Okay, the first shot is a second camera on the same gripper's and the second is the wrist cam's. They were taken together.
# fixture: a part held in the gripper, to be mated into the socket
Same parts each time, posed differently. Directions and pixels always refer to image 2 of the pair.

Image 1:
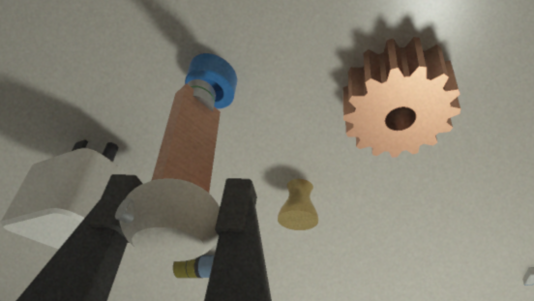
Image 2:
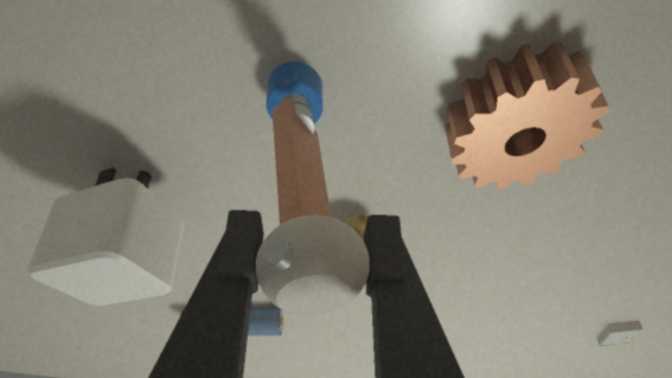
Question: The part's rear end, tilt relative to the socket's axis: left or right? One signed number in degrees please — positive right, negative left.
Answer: 6
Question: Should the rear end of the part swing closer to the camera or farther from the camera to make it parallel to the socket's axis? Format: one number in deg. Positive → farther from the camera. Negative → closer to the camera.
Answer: 6
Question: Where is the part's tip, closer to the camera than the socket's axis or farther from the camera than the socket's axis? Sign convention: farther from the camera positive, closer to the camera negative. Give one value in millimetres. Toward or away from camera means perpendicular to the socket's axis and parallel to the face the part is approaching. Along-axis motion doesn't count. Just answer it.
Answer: -5.5
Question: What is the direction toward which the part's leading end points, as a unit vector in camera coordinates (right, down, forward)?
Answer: [-0.11, -0.83, 0.54]
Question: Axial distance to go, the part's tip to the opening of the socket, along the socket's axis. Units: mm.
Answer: 7.3 mm

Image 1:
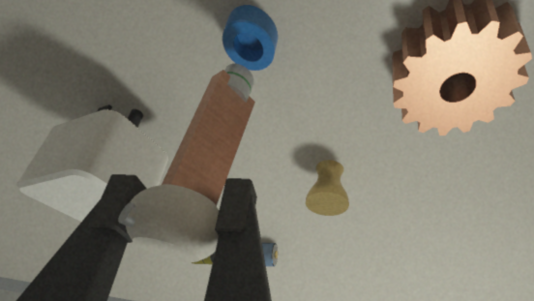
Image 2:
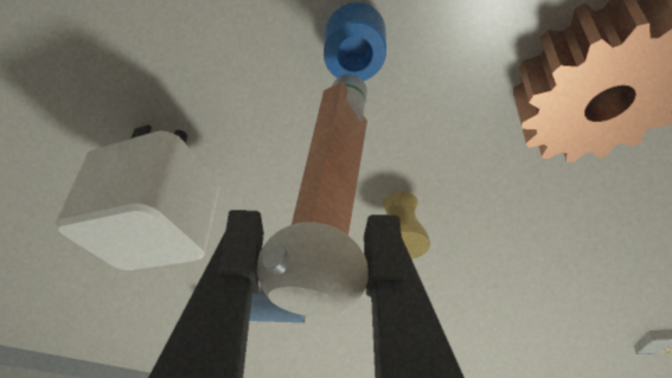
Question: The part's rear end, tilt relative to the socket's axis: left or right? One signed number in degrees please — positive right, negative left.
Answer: -7
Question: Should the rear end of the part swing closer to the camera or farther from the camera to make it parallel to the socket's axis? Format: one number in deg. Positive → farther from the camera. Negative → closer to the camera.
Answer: -3
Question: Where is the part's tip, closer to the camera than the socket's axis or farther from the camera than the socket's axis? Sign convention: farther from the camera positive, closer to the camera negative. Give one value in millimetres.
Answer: 1.7
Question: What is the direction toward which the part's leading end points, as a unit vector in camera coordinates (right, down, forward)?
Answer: [0.17, -0.90, 0.41]
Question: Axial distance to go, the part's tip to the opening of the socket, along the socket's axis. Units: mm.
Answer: 11.0 mm

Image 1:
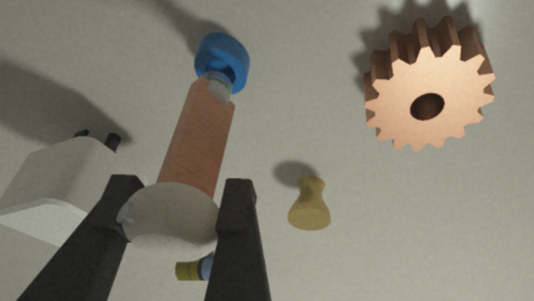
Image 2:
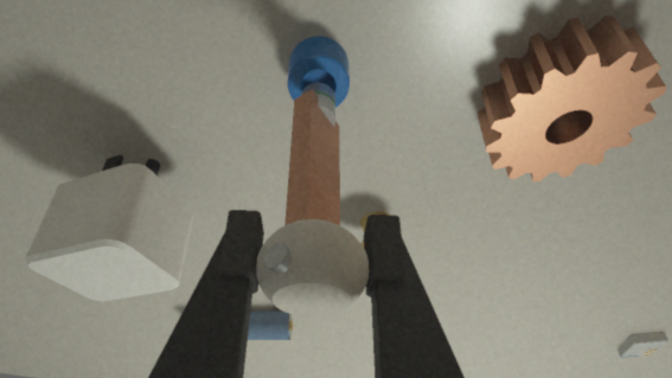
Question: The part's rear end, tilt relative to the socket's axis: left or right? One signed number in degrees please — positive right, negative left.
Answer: 0
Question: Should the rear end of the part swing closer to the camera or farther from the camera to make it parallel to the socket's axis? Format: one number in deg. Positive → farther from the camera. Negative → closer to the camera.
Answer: 0
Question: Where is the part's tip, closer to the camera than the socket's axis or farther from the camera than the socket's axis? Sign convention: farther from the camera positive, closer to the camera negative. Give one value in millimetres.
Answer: 0.0
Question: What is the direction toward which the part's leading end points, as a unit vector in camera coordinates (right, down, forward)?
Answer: [0.02, -0.88, 0.48]
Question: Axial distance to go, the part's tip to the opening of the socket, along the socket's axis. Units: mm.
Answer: 4.5 mm
